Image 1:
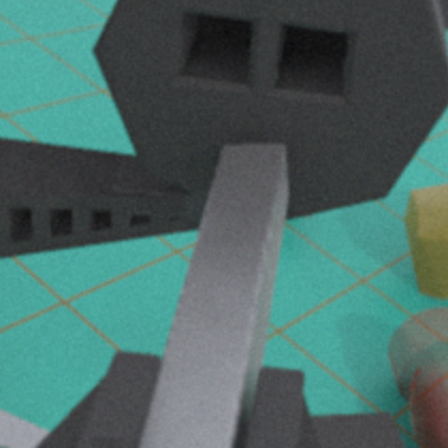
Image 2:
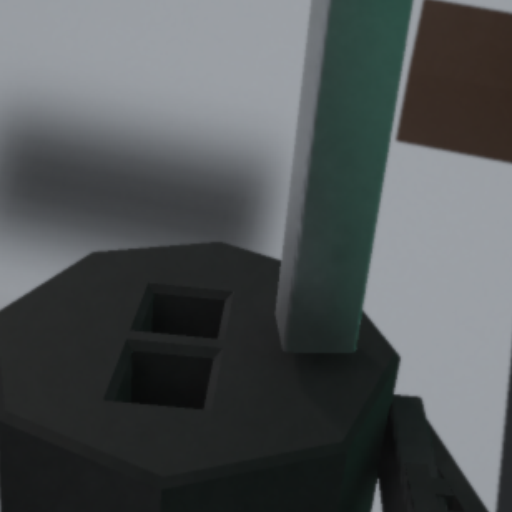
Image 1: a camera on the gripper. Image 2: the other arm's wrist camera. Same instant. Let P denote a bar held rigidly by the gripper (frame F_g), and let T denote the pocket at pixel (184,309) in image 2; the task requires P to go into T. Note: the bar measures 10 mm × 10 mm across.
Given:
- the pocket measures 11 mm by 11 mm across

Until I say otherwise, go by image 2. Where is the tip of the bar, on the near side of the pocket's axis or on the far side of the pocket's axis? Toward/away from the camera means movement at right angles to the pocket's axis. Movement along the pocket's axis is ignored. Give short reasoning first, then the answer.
Image 2: tip at (314, 331), pocket at (184, 309)
Image 1: tip at (256, 171), pocket at (311, 63)
Let g be the gap along the axis, d the offset away from image 2's camera, and s the offset to the right in image 2
s ≈ 18.6 mm
In image 2 it looks -2.3 mm out along the axis: 0.84 g + 0.53 d - 0.05 s = -2.3
In image 1 it looks -6.3 mm across the axis (right is positive): 1.0 d + 0.05 s = -6.3
Solving: g = 2.9 mm, d = -7.2 mm
Final answer: near side
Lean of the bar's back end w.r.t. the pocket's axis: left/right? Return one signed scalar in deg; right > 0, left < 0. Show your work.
Tip at (314, 331)
30 mm back along its center line: (342, 126)
If it were straight, that would be at (342, 126)
The difference has a component of 0.0 px right
At about 8.07 px/mm, that's 0.0 / 8.07 = 0.0 mm
Its back end leans asin(0.0 / 30) = 0° that way
Final answer: 0
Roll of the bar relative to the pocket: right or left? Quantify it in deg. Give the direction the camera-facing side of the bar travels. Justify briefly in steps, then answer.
Across its tip, its midline runs from (278, 330) to (349, 331)
Matched to the pocket, that would run from (278, 327) to (350, 334)
So it's rolled about 9° right
Final answer: 9° right
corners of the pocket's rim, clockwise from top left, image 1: (279, 26), (350, 36), (341, 99), (273, 91)
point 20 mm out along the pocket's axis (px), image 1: (302, 120)
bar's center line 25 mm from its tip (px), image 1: (236, 259)
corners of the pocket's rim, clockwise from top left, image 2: (153, 287), (225, 294), (217, 334), (139, 326)
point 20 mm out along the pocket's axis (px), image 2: (192, 184)
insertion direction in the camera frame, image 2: [-0.12, 0.91, 0.39]
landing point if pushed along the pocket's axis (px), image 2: (311, 349)
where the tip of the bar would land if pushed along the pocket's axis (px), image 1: (257, 162)
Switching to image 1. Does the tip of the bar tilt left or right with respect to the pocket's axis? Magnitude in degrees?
0°
